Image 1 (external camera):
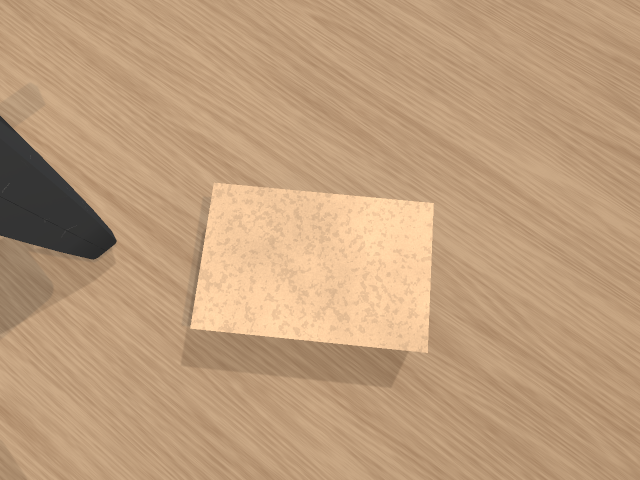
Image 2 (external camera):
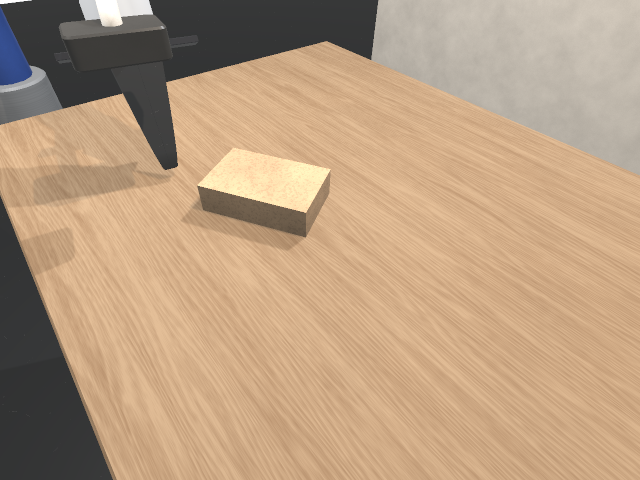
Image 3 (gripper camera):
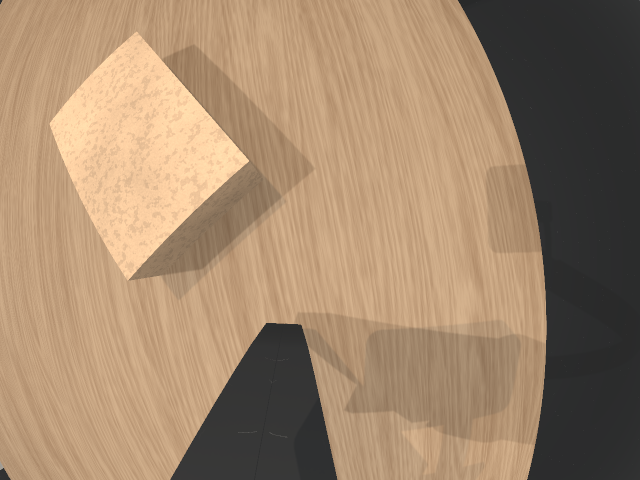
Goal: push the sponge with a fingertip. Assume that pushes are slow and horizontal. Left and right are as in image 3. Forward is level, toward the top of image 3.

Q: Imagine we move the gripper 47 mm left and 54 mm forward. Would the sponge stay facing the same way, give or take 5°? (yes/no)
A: yes

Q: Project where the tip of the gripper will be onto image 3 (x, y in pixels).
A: [182, 205]
